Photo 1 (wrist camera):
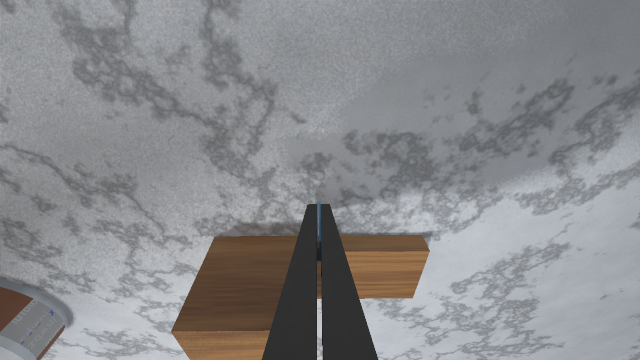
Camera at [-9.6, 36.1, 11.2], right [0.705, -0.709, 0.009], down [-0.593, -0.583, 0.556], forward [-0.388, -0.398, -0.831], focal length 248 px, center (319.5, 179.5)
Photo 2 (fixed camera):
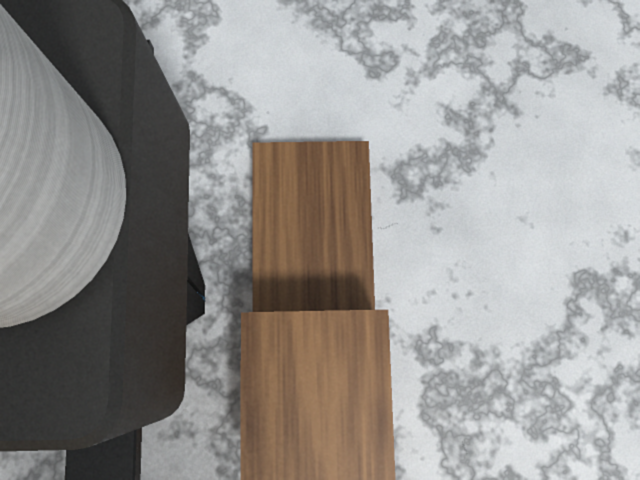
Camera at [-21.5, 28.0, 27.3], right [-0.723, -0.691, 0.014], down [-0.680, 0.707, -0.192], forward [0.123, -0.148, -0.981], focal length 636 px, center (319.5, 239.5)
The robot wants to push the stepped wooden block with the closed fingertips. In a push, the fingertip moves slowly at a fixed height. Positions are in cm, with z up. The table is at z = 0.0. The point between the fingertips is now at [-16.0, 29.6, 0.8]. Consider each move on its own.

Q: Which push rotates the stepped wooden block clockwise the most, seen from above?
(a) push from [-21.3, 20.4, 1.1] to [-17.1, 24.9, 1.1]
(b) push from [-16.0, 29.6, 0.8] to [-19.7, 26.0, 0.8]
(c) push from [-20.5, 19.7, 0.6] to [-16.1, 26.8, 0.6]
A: (b)

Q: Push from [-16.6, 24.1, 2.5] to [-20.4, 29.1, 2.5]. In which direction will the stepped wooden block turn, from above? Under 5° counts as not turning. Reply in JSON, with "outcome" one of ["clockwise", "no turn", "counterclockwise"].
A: {"outcome": "counterclockwise"}

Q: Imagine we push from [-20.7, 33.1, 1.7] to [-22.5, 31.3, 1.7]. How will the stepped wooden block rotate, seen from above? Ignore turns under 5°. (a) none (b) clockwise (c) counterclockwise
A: c

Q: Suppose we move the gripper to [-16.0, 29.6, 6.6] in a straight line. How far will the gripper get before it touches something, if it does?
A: All the way

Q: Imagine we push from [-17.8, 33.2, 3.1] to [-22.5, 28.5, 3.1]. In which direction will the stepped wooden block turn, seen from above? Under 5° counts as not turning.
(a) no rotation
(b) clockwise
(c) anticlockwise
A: c
